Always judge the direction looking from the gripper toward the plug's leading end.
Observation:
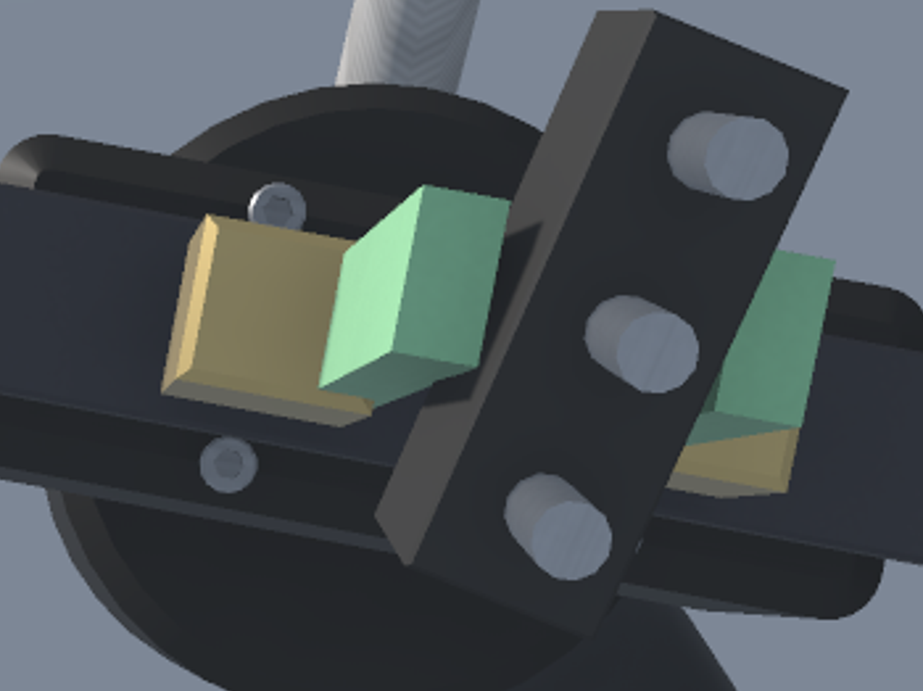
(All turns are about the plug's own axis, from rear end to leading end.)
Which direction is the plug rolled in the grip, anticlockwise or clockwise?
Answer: Anticlockwise

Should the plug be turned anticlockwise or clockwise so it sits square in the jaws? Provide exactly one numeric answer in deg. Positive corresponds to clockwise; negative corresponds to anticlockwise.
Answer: +12
